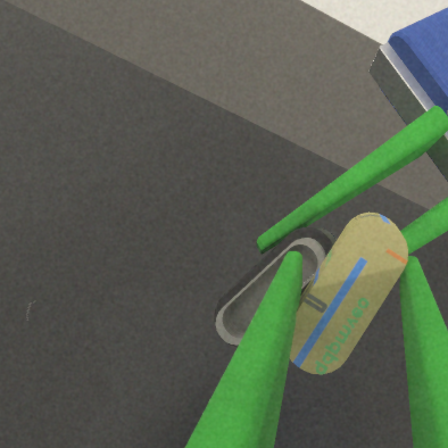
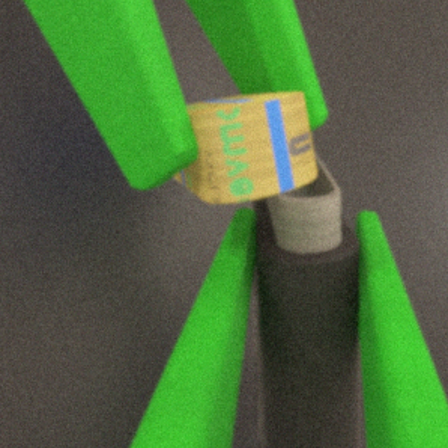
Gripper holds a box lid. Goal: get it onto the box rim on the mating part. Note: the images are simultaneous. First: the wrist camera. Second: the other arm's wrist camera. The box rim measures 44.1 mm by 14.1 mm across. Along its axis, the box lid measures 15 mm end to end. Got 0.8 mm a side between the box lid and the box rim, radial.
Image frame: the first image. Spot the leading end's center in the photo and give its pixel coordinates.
[346, 281]
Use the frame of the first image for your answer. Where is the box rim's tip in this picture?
[270, 290]
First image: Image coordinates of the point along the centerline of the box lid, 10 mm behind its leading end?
[346, 291]
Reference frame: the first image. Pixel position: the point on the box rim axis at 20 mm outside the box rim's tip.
[259, 299]
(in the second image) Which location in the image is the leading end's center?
[237, 175]
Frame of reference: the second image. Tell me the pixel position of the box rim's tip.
[298, 171]
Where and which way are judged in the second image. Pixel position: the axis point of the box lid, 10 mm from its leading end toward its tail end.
[228, 126]
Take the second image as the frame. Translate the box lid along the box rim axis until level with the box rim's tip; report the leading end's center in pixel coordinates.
[238, 206]
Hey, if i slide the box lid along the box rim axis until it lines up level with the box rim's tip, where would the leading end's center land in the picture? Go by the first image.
[346, 278]
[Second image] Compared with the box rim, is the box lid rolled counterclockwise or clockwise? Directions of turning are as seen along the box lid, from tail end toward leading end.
counterclockwise
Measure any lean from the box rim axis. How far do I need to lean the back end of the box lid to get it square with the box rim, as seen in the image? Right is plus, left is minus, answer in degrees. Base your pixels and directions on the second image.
9°
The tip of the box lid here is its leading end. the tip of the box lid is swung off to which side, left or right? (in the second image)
right
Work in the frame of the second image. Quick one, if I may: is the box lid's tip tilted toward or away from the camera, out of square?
Toward
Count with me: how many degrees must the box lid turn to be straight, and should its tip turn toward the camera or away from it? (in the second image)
6 degrees, away from the camera.
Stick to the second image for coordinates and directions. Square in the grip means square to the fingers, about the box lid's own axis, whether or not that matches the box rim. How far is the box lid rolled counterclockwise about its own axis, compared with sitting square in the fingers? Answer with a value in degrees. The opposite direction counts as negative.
-31
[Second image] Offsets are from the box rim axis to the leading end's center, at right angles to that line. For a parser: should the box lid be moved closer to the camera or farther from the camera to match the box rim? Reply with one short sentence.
It should be moved farther from the camera.
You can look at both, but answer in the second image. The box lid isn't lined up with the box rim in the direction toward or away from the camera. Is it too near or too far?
Too near
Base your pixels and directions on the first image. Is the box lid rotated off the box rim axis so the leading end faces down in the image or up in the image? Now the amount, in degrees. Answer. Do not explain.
up, 11°
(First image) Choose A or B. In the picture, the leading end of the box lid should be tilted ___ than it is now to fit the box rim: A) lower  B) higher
A
